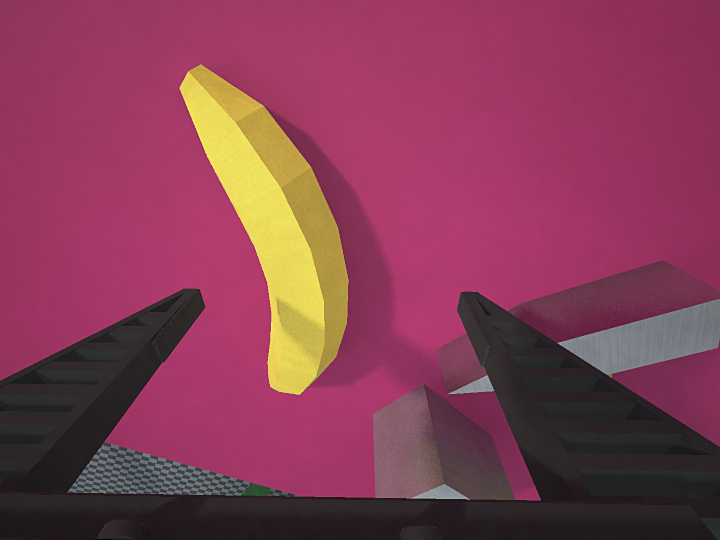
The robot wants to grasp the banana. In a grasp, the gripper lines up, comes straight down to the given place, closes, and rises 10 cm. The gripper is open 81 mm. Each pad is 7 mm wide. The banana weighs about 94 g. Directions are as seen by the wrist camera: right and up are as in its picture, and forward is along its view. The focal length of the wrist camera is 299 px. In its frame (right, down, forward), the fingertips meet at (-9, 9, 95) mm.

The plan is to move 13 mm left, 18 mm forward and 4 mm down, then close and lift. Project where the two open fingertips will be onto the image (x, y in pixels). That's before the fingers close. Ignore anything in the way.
(194, 302) and (408, 305)

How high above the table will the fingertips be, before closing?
34 mm

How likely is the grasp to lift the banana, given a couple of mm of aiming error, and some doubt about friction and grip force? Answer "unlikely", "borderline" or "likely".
unlikely
